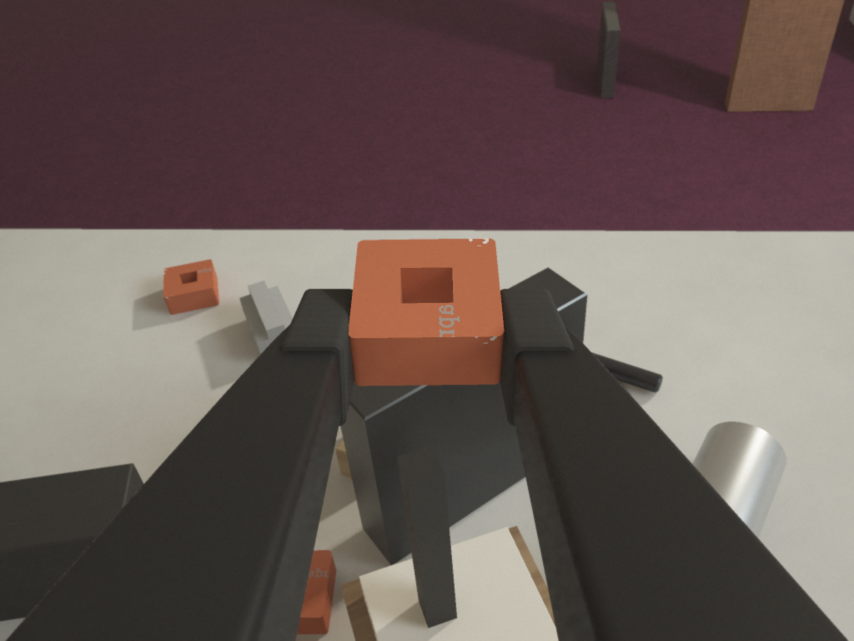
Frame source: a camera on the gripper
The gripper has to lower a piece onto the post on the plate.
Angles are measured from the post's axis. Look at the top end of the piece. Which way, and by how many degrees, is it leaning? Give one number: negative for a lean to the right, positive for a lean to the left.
-3°
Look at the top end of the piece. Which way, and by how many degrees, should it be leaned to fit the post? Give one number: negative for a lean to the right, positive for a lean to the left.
+3°
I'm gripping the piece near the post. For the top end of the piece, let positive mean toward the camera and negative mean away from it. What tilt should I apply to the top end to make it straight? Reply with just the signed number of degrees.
-3
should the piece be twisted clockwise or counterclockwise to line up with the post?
counterclockwise
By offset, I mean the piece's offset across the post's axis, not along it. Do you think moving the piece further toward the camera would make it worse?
Yes
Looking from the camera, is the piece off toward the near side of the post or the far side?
Near side
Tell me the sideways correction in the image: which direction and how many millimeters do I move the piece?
Left, 4.0 mm
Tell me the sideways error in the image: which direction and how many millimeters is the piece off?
Right, 4.0 mm
